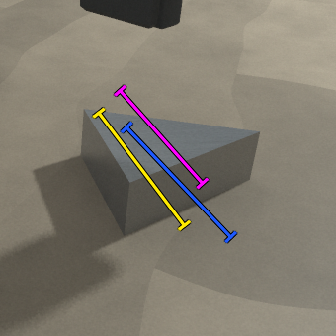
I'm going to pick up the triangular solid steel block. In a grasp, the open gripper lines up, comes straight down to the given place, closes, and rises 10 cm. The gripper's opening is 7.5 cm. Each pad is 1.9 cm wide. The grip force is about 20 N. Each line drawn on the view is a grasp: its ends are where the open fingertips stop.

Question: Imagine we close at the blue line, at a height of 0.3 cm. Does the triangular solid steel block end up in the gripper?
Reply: Yes
